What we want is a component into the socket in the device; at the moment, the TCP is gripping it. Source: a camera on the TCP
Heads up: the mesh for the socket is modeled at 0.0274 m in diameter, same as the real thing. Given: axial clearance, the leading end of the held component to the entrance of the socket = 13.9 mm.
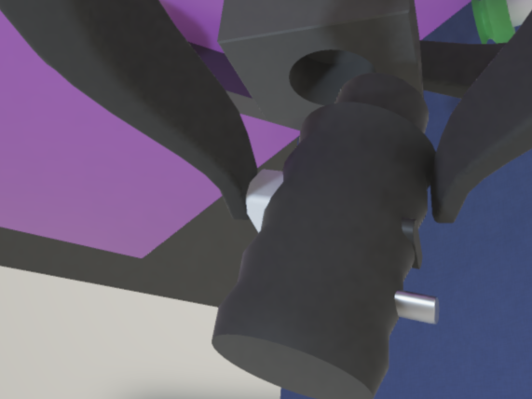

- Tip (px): (383, 106)
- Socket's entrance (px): (333, 80)
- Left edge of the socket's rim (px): (289, 80)
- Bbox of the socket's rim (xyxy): [289, 49, 377, 106]
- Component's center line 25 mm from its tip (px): (359, 174)
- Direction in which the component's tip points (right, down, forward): [0.30, -0.78, 0.55]
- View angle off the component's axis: 47.5°
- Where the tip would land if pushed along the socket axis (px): (382, 67)
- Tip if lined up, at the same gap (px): (332, 117)
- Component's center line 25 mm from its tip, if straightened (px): (385, 184)
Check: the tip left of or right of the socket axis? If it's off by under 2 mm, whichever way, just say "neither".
Right
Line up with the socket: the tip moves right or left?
Left
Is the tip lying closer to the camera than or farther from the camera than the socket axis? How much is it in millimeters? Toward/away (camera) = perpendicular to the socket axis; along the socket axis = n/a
5.5 mm closer
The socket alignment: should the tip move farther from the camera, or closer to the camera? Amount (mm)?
5.5 mm farther
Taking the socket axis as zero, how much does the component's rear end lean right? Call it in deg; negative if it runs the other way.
-15.8
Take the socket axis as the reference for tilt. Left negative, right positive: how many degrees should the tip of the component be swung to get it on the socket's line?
-15.8°
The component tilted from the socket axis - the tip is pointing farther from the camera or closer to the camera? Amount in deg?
7.8° farther
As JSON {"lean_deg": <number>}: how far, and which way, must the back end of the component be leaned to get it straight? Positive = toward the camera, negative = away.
{"lean_deg": -7.8}
